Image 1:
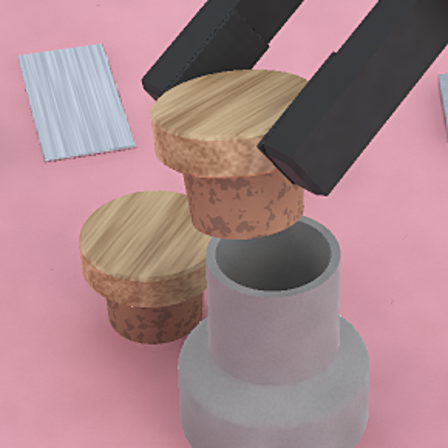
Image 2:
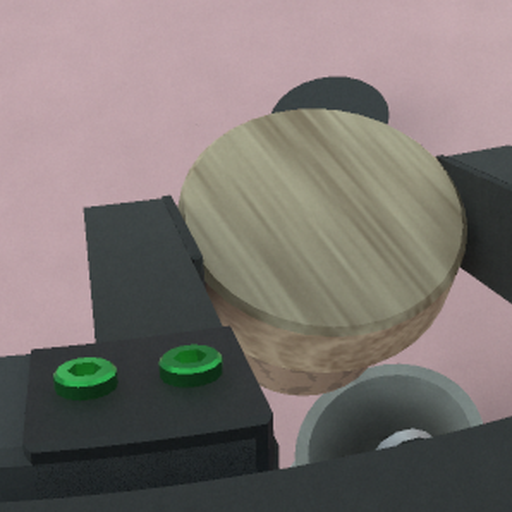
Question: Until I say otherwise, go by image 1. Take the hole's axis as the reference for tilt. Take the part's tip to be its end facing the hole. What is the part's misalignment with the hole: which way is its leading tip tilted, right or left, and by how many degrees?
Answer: Right, 5 degrees
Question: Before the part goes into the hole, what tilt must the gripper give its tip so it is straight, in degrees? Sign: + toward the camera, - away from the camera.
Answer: -12°
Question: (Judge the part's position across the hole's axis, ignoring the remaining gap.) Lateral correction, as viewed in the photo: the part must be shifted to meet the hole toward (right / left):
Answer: Right
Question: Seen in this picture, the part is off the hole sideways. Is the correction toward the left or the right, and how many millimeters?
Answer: Toward the right, 6.9 mm
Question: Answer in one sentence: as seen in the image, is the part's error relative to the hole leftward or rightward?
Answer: Its error is leftward.
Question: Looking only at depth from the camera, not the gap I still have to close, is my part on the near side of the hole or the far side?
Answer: It's on the near side.
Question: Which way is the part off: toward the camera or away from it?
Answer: Toward the camera, 19.0 mm.
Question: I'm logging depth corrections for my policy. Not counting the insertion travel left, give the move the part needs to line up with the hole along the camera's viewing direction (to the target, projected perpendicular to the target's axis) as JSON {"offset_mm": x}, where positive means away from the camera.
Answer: {"offset_mm": 19.0}
